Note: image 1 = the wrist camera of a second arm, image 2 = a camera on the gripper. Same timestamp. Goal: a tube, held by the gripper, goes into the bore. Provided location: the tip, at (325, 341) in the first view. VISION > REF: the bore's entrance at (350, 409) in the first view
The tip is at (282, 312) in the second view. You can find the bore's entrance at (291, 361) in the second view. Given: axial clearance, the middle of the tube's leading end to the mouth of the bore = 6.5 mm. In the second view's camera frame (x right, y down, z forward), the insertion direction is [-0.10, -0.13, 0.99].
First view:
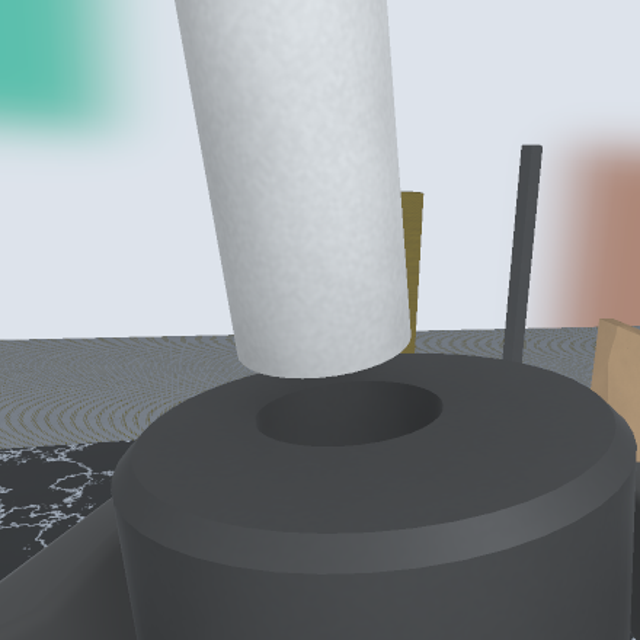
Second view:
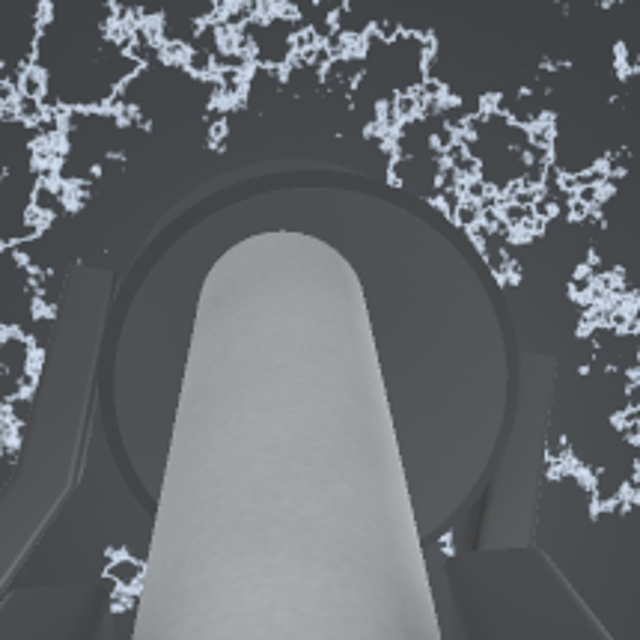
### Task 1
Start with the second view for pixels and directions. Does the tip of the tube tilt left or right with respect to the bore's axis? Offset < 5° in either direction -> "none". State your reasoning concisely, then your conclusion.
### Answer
Tip at (282, 312)
50 mm back along its center line: (284, 459)
If it were straight, that would be at (310, 388)
The difference has a component of 26.6 px left
At about 11.1 px/mm, that's 26.6 / 11.1 = 2.4 mm
Its rear end leans asin(2.4 / 50) = 3° that way, so its tip points right
So: none

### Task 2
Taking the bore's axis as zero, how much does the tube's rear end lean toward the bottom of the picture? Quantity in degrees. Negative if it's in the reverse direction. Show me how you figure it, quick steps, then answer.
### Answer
Tip at (282, 312)
50 mm back along its center line: (284, 459)
If it were straight, that would be at (310, 388)
The difference has a component of 71.5 px toward the bottom of the picture
At about 10.89 px/mm, that's 71.5 / 10.89 = 6.6 mm
Its rear end leans asin(6.6 / 50) = 8° that way, so its tip points toward the top of the picture
So: 8

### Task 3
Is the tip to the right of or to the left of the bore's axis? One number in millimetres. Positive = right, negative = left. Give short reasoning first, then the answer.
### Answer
Tip at (282, 312), bore at (291, 361)
Gap along the axis ≈ 6.5 mm
Pushed straight in, it lands at (279, 305)
Its miss has a component of 11.4 px left
Scale that way ≈ 7.81 px/mm
Offset = 11.4 / 7.81 = 1.5 mm
So: -1.5

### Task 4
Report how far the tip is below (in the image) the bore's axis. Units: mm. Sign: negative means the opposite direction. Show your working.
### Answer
Tip at (282, 312), bore at (291, 361)
Gap along the axis ≈ 6.5 mm
Pushed straight in, it lands at (279, 305)
Its miss has a component of 55.3 px toward the top of the picture
Scale that way ≈ 7.72 px/mm
Offset = 55.3 / 7.72 = 7.2 mm
So: -7.2
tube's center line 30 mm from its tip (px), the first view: (292, 73)
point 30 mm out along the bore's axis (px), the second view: (307, 407)
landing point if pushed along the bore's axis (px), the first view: (329, 392)
